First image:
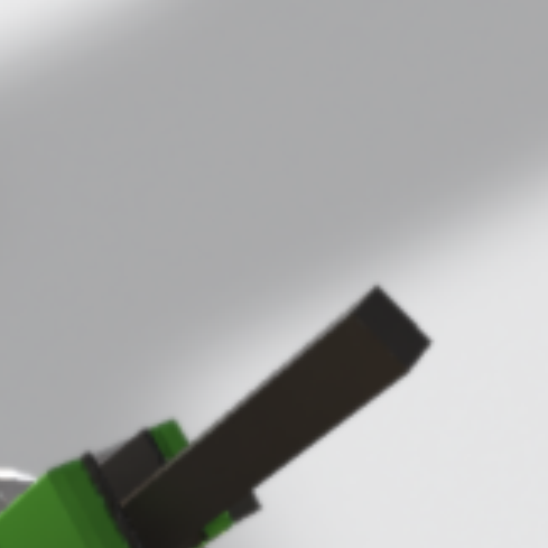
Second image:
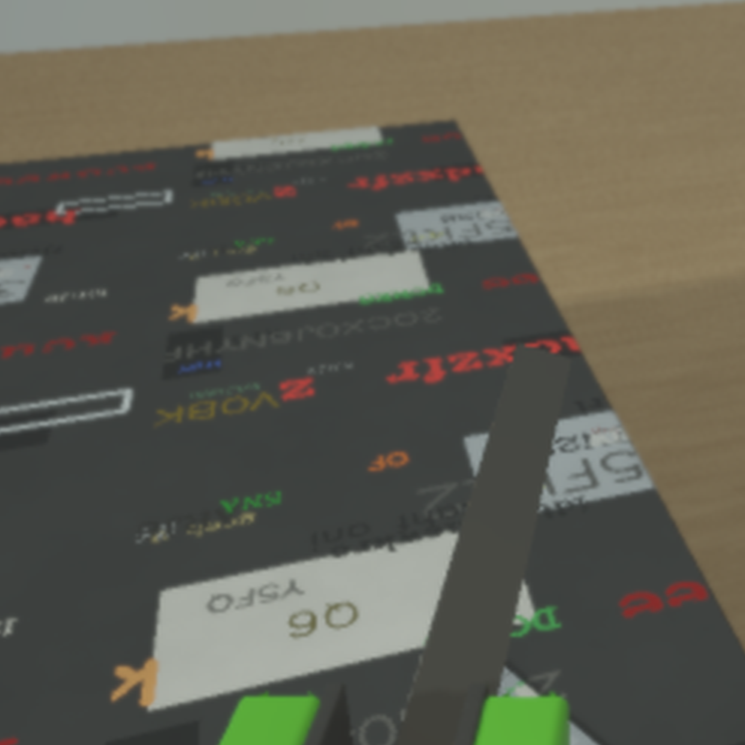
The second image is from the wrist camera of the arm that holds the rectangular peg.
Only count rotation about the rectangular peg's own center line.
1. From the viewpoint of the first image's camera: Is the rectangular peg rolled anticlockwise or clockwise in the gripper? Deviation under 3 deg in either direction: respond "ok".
Anticlockwise

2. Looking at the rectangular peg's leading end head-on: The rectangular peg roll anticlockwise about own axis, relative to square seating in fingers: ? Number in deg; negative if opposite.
+19
